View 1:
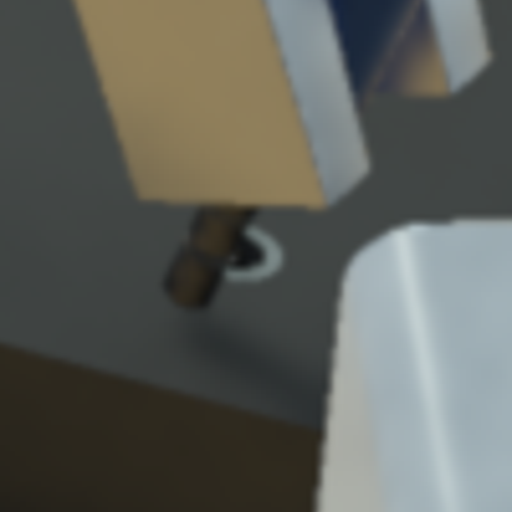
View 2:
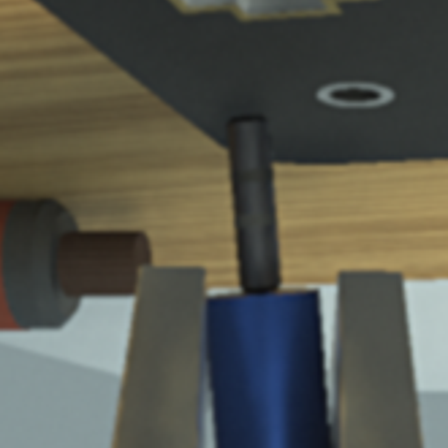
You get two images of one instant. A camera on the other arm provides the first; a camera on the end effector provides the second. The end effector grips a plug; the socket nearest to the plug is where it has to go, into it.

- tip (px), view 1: (184, 296)
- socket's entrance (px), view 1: (235, 252)
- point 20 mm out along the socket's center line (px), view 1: (279, 4)
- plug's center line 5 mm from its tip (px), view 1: (212, 240)
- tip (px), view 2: (247, 116)
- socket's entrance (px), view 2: (355, 94)
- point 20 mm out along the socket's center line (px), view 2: (352, 345)
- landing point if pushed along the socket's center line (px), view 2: (247, 94)
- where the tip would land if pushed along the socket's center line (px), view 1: (181, 318)
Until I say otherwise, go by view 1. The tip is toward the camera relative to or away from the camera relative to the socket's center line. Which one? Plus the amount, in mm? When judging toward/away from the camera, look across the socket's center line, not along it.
toward, 8.1 mm
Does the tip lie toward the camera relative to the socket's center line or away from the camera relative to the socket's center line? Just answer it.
toward
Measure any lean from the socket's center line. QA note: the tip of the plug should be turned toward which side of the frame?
Right
